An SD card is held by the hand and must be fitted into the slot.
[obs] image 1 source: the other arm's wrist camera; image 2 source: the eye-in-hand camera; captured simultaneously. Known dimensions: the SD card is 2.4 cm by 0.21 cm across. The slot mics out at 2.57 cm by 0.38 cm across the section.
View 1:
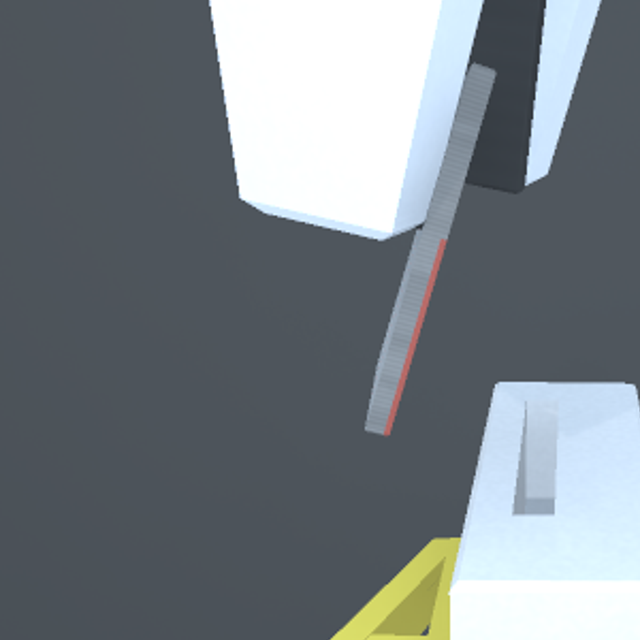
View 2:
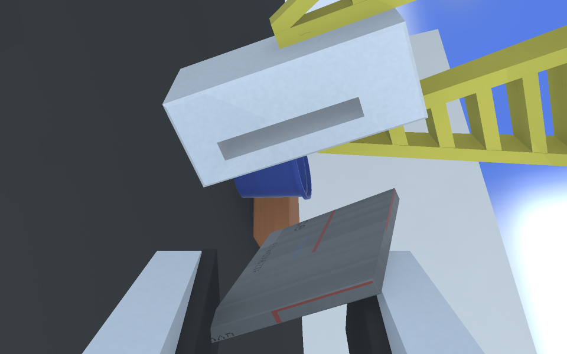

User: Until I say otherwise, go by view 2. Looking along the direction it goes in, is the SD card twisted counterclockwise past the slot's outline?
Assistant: Yes.
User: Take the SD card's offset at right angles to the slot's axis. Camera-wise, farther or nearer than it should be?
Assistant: Farther
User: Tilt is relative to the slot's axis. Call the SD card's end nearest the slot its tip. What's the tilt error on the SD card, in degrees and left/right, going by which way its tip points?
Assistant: 14.0° right
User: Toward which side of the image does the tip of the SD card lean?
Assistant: Right
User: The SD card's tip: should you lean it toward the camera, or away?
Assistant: toward
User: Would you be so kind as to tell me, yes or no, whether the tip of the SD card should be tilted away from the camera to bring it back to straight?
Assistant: No
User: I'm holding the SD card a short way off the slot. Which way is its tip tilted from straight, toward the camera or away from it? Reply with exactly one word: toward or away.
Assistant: away
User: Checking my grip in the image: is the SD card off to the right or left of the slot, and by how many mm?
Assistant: Right, 6.1 mm
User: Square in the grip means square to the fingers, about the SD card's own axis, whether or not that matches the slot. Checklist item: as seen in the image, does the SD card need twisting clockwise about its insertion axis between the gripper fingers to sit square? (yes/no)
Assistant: Yes
